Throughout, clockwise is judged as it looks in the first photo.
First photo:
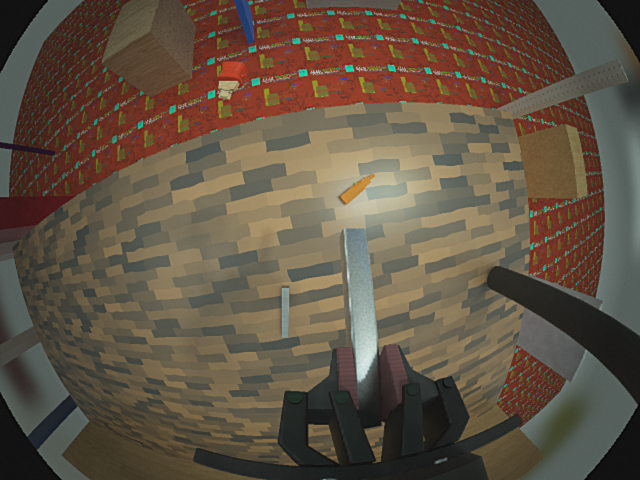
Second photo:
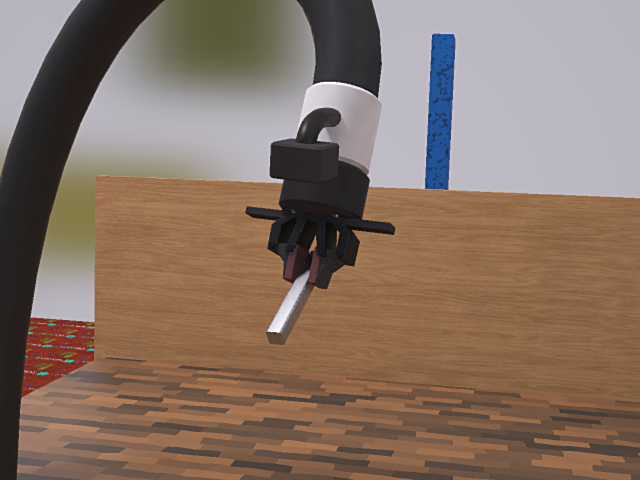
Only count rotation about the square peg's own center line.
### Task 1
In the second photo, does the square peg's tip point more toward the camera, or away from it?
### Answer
toward

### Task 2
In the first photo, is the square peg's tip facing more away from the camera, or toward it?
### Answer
away
